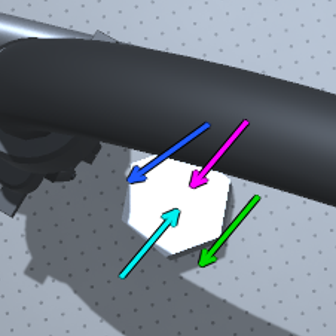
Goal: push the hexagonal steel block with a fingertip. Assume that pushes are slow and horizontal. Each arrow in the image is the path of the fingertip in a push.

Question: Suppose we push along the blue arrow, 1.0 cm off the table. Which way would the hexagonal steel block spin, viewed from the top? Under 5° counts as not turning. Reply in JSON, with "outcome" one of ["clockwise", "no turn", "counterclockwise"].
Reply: {"outcome": "counterclockwise"}
